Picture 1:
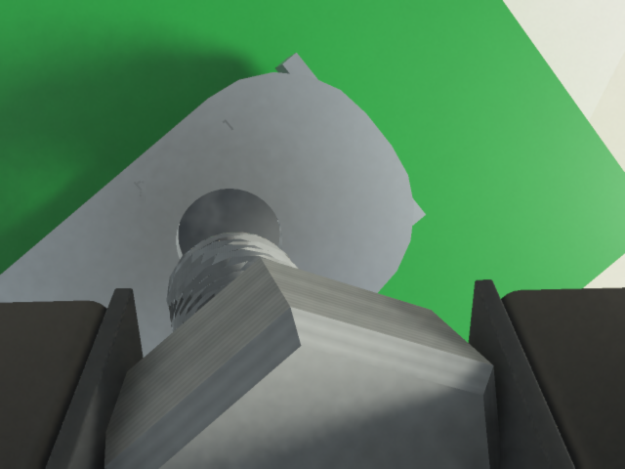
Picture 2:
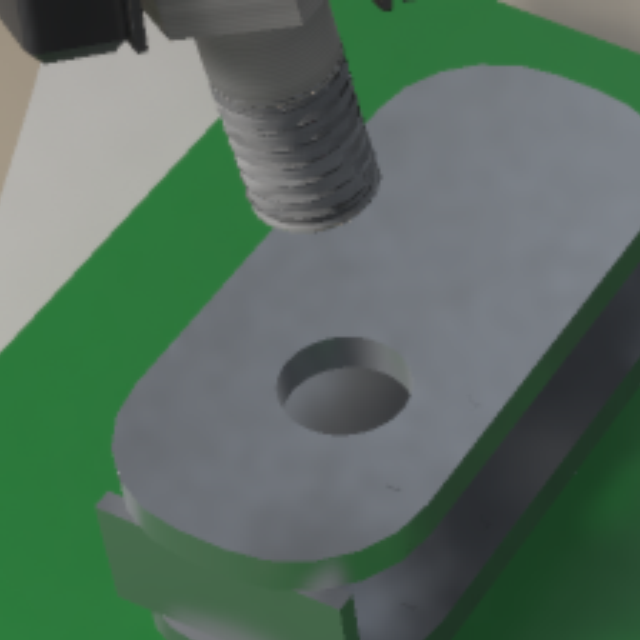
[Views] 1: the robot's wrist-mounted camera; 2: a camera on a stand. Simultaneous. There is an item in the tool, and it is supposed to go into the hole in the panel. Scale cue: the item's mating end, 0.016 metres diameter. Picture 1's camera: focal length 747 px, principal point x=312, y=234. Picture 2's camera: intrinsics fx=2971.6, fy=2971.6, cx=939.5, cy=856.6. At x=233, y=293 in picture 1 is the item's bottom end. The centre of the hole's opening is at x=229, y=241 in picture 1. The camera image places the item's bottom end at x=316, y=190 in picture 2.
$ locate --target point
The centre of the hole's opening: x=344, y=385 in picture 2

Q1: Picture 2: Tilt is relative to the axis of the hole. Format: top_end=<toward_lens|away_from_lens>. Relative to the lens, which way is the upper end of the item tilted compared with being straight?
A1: top_end=away_from_lens

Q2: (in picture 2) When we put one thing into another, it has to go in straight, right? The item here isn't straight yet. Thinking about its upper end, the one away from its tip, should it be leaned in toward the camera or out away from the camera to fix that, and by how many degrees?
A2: In toward the camera, 3 degrees.

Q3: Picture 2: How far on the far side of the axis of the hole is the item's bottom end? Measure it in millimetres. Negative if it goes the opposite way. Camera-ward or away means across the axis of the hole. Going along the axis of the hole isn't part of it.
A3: 0.0

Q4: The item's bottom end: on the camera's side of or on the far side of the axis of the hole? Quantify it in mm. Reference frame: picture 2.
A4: 0.0 mm

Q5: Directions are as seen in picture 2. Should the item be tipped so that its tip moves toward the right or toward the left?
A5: Its tip should move toward the left.

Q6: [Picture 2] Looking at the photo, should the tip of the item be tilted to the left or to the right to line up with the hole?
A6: To the left.
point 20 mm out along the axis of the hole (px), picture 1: x=231, y=268
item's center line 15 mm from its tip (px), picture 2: x=284, y=90
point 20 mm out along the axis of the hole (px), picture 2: x=327, y=270
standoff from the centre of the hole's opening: 33.0 mm
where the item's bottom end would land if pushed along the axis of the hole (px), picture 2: x=344, y=385
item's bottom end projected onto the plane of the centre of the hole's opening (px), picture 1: x=229, y=241
